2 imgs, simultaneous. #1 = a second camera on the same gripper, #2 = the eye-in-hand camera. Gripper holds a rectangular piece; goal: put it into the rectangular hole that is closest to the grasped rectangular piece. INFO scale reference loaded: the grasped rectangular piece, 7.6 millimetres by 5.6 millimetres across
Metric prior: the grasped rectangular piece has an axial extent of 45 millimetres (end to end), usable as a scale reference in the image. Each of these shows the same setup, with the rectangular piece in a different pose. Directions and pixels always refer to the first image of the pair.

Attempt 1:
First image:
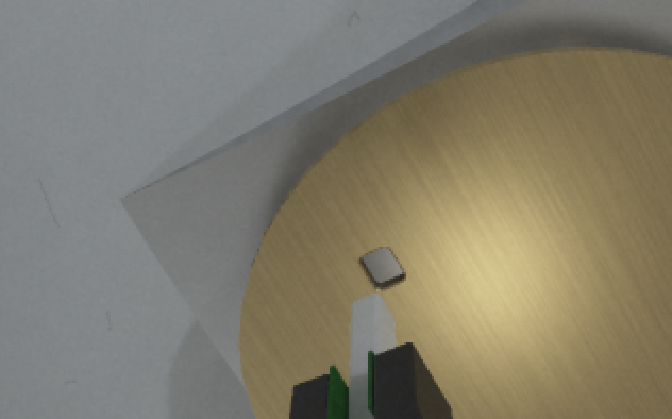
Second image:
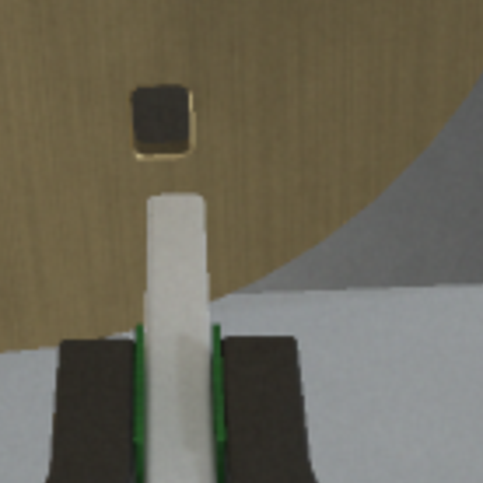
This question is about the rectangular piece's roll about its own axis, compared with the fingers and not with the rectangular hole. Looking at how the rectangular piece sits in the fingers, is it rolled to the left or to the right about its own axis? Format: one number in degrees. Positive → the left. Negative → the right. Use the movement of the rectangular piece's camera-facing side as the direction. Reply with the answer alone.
0

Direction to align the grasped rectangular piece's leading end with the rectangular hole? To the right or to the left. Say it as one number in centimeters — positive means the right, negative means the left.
0.19
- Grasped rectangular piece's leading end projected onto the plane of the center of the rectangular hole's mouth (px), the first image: [372, 265]

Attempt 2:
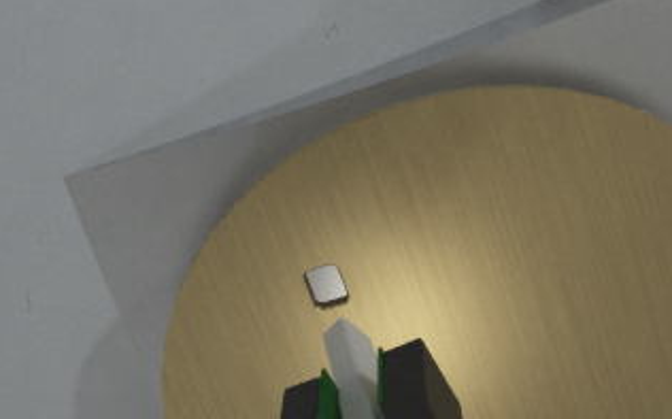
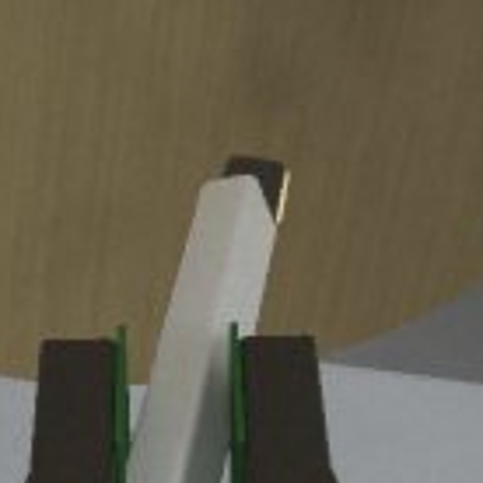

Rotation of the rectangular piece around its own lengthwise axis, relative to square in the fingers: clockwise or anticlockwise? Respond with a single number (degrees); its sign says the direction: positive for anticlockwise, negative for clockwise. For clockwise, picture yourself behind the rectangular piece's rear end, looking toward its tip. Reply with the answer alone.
19

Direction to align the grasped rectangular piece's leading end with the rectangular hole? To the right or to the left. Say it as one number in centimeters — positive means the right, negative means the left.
-0.33
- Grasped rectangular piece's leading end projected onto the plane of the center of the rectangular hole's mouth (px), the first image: [345, 310]

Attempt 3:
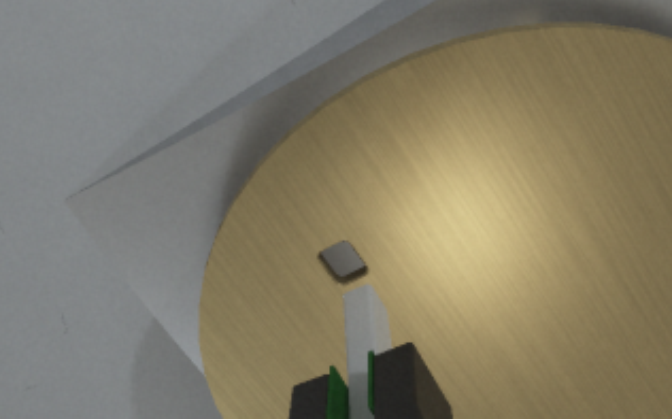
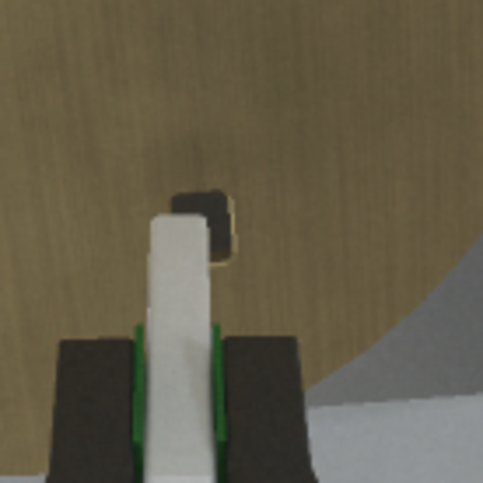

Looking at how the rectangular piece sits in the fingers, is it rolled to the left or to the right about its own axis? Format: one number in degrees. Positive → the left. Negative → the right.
0

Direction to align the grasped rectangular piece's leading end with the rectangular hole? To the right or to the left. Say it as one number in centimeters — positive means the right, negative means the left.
-0.34
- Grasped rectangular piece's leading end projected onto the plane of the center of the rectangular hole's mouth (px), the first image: [362, 271]

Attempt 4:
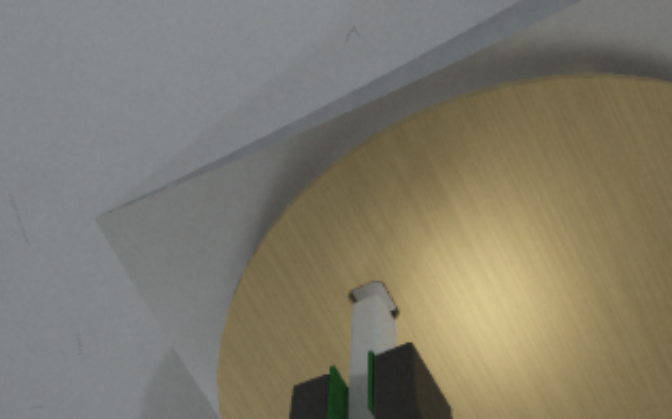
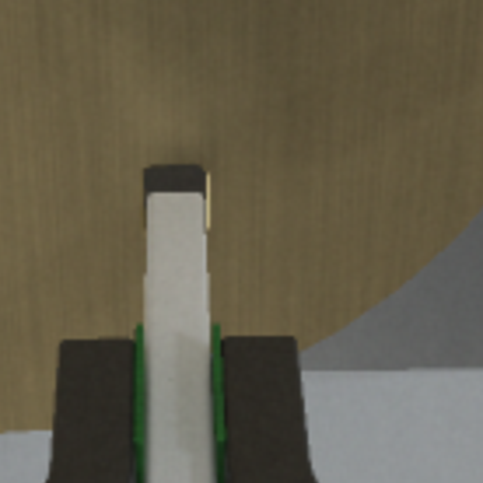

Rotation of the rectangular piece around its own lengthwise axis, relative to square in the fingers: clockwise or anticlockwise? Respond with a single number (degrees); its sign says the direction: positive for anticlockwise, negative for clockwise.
0

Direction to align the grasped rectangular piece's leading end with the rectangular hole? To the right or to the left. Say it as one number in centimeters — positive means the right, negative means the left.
0.00
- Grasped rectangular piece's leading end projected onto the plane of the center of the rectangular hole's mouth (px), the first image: [373, 304]

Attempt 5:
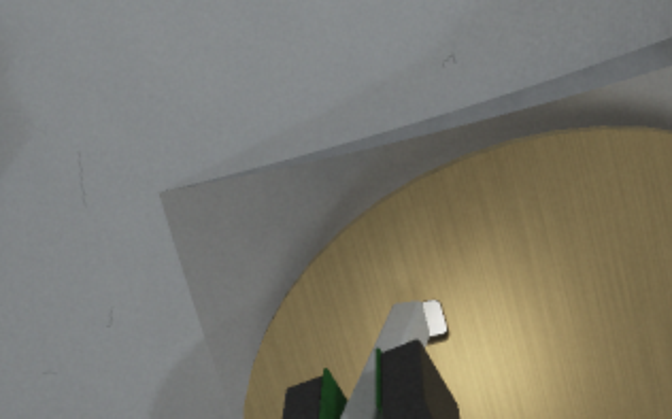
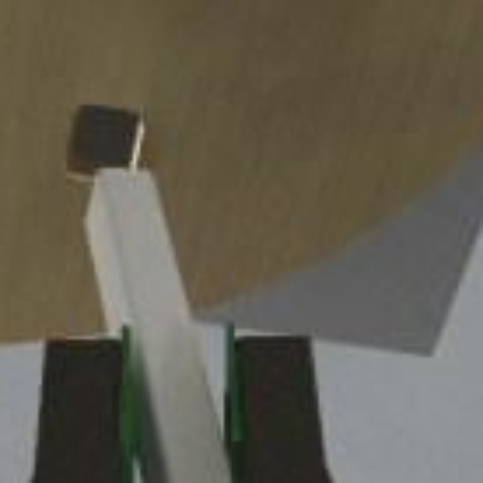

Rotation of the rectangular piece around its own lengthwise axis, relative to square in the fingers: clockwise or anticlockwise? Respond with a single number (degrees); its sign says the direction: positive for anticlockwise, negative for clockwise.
-13

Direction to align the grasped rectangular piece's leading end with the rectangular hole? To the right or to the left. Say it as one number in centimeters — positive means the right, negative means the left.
0.27
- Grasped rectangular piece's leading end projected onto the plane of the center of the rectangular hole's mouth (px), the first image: [411, 311]

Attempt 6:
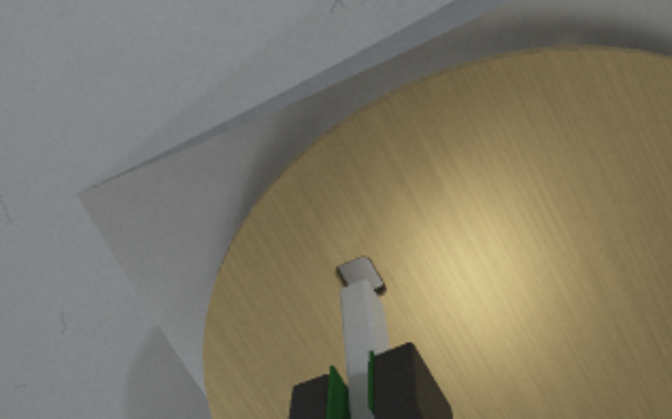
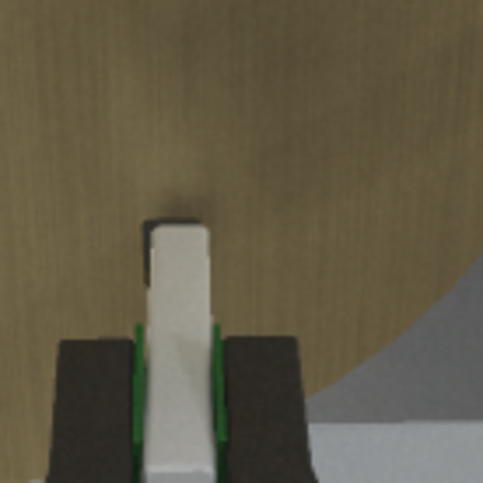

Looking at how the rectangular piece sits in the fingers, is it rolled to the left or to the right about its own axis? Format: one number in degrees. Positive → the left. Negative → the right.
0

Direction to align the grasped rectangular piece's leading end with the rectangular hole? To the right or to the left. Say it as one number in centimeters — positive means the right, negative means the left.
0.00
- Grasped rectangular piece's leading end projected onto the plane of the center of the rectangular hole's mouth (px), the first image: [361, 289]
